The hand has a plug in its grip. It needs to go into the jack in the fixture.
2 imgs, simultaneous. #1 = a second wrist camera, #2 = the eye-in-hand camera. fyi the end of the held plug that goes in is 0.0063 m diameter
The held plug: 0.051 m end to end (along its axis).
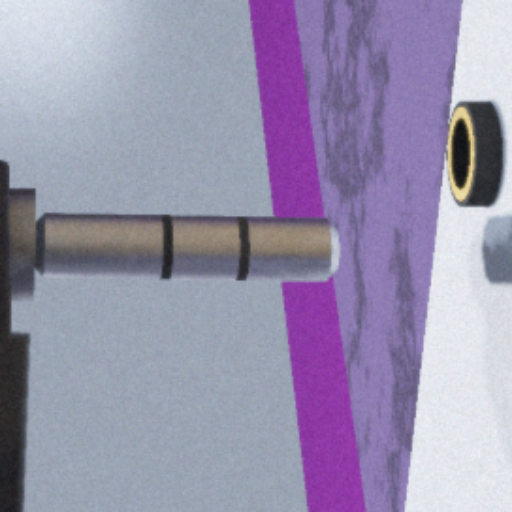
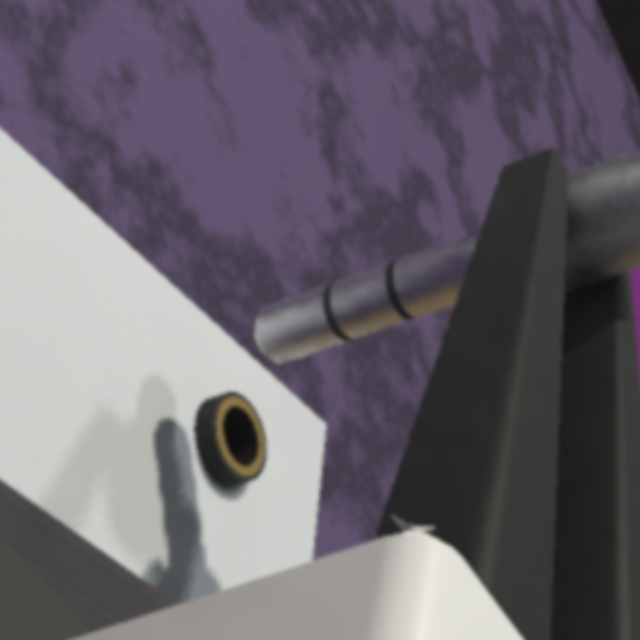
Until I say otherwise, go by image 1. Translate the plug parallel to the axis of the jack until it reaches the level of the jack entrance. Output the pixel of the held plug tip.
(442, 251)
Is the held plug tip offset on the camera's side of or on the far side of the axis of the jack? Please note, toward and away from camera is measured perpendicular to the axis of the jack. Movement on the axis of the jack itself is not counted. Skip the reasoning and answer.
far side
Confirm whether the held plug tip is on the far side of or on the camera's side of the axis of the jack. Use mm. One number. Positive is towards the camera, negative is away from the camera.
-6.6
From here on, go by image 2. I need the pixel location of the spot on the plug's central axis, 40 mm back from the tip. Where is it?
(604, 220)
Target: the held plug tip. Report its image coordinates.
(266, 337)
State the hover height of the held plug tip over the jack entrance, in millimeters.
10.8 mm
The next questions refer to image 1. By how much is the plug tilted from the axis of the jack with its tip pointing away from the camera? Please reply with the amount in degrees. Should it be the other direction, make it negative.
0
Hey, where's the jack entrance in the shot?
(460, 153)
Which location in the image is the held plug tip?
(334, 249)
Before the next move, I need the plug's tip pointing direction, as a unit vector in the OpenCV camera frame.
[1.00, 0.02, 0.03]
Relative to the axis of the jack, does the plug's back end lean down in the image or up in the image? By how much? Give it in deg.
0°
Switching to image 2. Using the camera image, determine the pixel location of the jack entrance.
(240, 436)
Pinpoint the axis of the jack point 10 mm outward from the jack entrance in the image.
(316, 411)
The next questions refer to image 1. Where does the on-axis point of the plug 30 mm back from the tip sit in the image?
(34, 244)
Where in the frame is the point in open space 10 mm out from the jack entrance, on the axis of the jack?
(357, 151)
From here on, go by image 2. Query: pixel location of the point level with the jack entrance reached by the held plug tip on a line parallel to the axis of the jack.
(182, 366)
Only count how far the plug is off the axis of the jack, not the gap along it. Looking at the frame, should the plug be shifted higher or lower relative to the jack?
Lower
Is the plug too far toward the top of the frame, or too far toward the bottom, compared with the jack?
Too far toward the top
